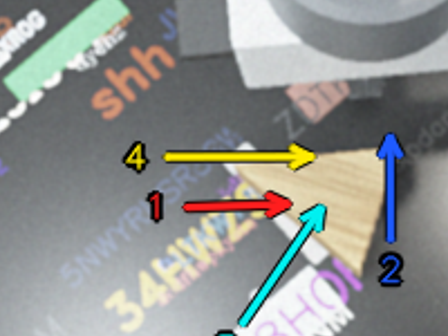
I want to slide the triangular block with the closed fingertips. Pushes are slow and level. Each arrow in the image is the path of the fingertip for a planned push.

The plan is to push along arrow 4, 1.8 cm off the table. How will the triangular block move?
It slides along with almost no turn.
